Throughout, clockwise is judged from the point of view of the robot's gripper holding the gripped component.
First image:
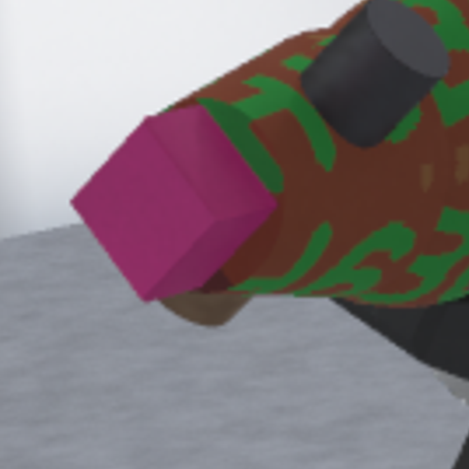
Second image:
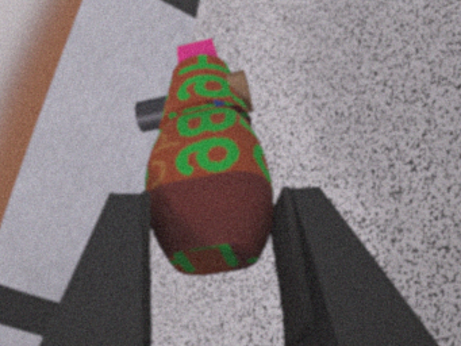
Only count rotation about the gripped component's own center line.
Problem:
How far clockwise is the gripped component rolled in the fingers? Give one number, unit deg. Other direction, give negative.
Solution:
-20
